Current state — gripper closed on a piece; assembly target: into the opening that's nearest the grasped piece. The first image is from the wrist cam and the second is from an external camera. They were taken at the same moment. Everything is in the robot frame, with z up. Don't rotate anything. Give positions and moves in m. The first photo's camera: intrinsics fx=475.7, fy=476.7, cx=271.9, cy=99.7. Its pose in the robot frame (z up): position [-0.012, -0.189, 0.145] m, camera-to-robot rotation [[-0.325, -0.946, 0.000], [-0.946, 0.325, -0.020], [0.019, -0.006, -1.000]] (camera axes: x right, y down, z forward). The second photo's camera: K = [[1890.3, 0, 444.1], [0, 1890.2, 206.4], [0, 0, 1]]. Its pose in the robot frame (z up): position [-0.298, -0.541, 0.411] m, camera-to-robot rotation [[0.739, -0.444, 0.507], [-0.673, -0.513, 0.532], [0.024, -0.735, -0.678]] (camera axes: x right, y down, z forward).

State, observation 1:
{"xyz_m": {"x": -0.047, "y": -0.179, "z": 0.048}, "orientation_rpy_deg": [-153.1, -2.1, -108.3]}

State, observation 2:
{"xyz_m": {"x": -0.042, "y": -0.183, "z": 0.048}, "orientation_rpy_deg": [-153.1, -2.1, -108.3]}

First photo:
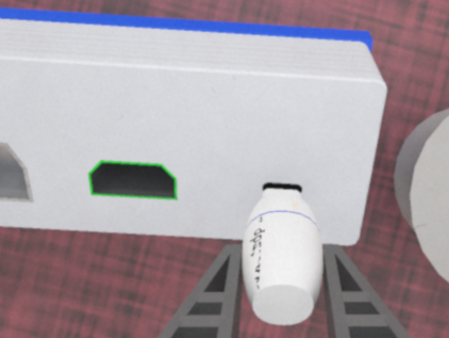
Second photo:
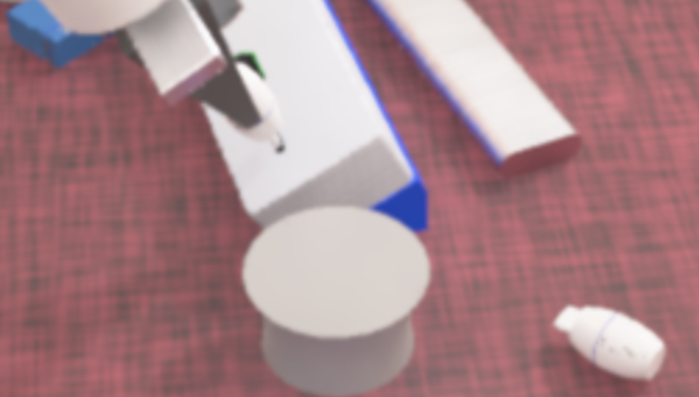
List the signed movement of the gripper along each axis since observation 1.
{"x": 0.005, "y": -0.004, "z": 0.000}
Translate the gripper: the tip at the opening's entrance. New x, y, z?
{"x": -0.041, "y": -0.183, "z": 0.046}
